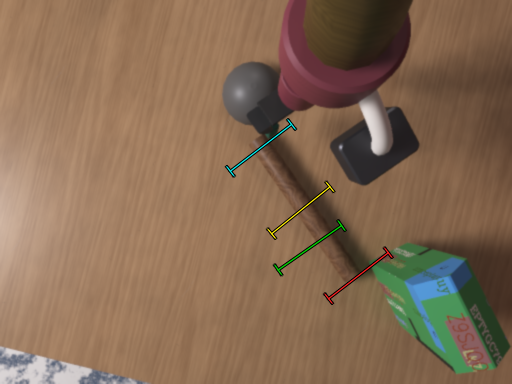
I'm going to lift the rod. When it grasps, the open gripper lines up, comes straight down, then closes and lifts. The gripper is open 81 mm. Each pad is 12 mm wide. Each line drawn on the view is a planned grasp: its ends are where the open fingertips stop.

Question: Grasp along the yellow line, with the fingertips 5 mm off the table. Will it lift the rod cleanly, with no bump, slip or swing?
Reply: Yes
